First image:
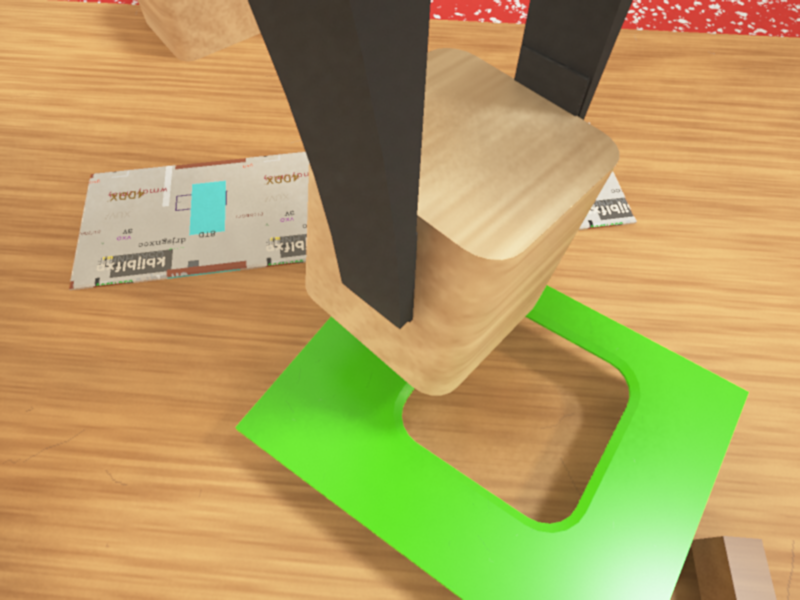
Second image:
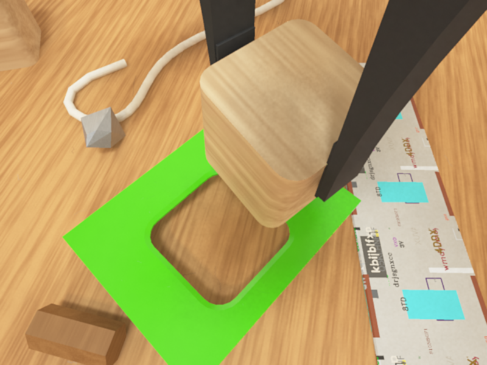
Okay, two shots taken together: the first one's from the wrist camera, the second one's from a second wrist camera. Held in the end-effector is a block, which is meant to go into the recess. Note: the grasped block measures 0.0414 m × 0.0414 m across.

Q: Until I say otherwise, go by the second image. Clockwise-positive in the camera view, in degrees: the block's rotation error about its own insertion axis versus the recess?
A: 7°
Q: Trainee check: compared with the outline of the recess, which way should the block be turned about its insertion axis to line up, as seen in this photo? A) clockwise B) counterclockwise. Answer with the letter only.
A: B
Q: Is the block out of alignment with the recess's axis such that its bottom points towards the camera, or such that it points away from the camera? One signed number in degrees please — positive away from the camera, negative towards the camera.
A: 9
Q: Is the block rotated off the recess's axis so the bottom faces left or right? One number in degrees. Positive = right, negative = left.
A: -3
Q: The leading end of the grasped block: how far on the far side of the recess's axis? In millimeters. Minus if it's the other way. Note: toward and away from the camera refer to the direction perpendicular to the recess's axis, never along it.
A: 20.6
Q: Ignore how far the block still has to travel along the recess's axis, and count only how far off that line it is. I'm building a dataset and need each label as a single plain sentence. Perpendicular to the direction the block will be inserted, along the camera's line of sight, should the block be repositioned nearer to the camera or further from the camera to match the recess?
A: It should be repositioned nearer to the camera.
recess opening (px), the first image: (518, 399)
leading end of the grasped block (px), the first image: (424, 287)
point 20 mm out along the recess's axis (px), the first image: (535, 363)
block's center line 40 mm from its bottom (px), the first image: (466, 149)
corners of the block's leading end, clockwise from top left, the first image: (293, 282), (414, 196), (547, 292), (437, 408)
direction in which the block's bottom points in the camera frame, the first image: [-0.14, 0.60, 0.79]
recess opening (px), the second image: (220, 231)
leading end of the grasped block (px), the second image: (275, 160)
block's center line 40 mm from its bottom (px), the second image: (295, 96)
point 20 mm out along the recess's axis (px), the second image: (217, 208)
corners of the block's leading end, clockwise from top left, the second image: (198, 150), (279, 97), (351, 169), (269, 235)
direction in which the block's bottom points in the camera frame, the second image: [-0.05, 0.40, 0.91]
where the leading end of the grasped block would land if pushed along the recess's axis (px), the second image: (270, 188)
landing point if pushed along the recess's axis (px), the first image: (421, 332)
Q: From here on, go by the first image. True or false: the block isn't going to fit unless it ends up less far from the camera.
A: True
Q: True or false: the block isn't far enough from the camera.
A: False
